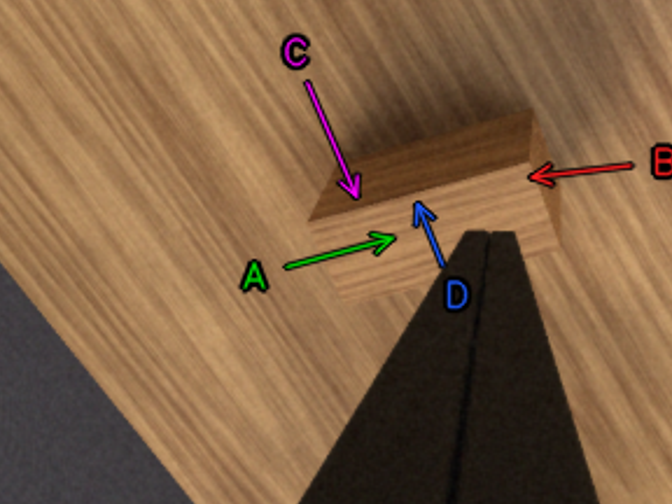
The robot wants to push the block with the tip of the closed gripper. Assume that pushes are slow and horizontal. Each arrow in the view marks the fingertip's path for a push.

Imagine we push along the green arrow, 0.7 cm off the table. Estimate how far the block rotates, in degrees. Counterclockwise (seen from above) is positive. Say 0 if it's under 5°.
11
